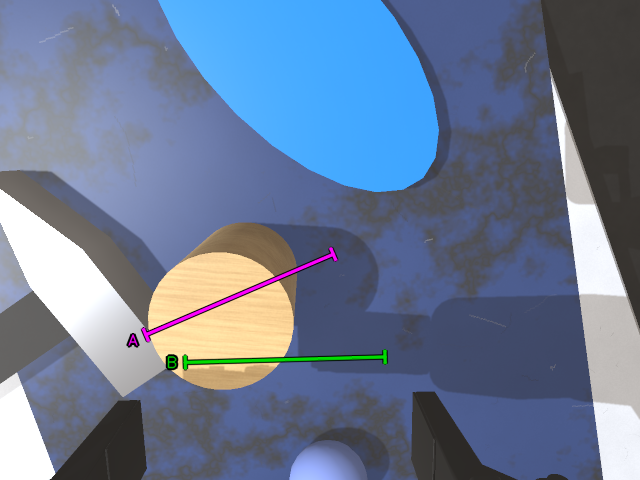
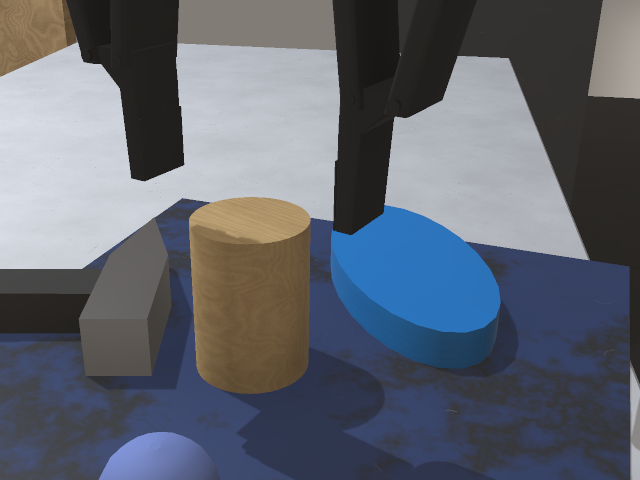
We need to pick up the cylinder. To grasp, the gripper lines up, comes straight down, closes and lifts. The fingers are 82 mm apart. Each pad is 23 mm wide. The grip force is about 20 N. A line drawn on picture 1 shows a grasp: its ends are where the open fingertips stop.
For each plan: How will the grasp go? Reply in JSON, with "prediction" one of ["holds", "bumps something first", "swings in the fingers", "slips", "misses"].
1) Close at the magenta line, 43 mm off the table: {"prediction": "holds"}
